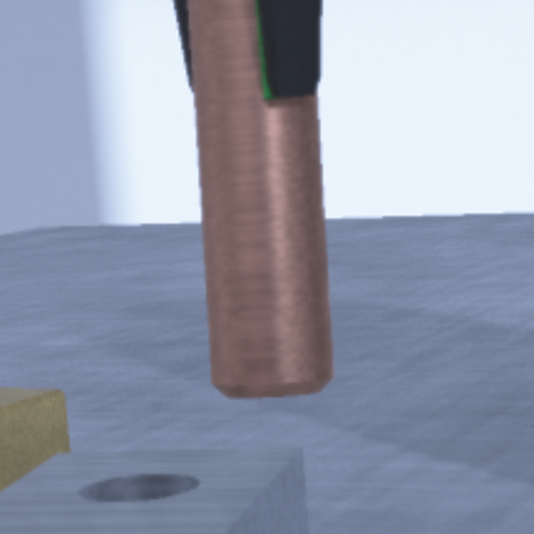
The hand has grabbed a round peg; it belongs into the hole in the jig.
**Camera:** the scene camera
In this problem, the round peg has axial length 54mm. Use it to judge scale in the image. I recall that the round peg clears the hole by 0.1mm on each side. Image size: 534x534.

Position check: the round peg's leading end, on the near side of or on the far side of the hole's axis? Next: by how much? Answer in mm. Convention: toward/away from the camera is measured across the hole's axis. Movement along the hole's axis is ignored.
3.0 mm to the near side

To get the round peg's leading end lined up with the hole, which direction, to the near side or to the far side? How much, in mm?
3.0 mm to the far side

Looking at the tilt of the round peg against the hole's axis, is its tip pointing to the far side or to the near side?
near side

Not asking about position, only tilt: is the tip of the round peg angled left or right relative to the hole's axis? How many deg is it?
1° left

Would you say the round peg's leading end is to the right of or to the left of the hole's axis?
right

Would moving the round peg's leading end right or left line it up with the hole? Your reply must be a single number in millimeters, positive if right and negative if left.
-15.2
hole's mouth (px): (139, 487)
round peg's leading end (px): (273, 394)
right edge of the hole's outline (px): (199, 482)
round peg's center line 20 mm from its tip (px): (262, 205)
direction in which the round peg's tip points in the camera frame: [0.06, 0.99, 0.11]
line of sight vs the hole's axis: 78°
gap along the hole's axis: 9.6 mm
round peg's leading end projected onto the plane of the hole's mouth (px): (280, 482)
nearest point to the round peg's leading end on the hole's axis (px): (131, 400)
